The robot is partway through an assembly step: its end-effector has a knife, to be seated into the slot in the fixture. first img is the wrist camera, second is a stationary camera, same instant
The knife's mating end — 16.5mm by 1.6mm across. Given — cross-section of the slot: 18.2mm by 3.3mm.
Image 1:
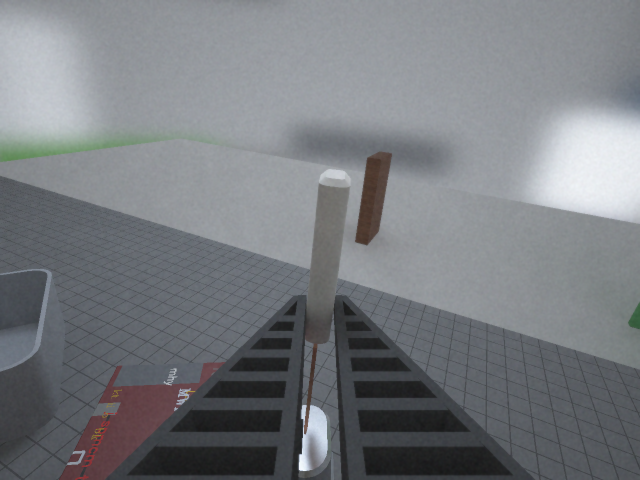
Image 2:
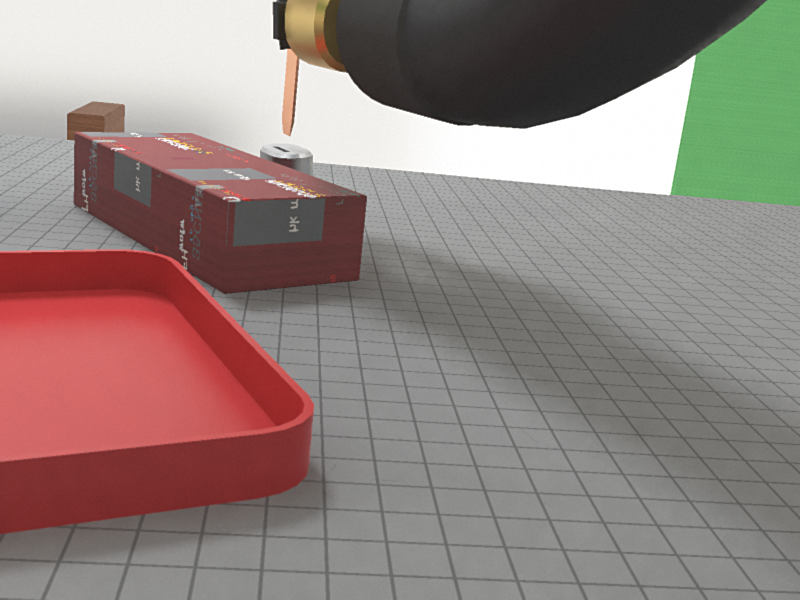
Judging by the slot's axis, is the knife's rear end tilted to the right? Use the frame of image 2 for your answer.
Yes
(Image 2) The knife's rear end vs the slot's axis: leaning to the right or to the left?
Right
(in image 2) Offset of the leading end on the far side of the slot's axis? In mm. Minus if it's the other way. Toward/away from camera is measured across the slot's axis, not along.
1.4
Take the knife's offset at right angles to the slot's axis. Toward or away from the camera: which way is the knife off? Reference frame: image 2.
Away from the camera
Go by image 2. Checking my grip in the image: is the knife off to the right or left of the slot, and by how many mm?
Right, 3.1 mm
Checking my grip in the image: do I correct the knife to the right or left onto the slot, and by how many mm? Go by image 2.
Left, 3.1 mm
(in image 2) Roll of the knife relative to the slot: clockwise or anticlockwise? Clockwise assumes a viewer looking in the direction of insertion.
Clockwise
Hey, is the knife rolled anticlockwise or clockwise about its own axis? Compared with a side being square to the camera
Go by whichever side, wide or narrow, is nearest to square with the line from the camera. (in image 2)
Anticlockwise
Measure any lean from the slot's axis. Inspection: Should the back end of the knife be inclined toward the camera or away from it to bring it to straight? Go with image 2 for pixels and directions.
The back end should be inclined 2° toward the camera.
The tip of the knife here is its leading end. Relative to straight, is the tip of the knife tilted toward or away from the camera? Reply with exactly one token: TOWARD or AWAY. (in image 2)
TOWARD
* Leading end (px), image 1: (306, 424)
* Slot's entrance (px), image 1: (299, 435)
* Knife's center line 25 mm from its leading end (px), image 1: (310, 385)
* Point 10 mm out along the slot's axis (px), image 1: (298, 421)
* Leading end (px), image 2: (286, 134)
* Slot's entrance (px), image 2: (281, 149)
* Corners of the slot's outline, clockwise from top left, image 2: (272, 146), (277, 146), (290, 151), (284, 152)
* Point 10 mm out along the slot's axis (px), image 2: (280, 131)
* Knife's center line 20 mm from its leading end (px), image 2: (289, 98)
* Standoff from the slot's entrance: 7.8 mm
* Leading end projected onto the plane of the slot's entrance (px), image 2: (286, 148)
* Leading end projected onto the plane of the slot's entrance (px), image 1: (306, 435)
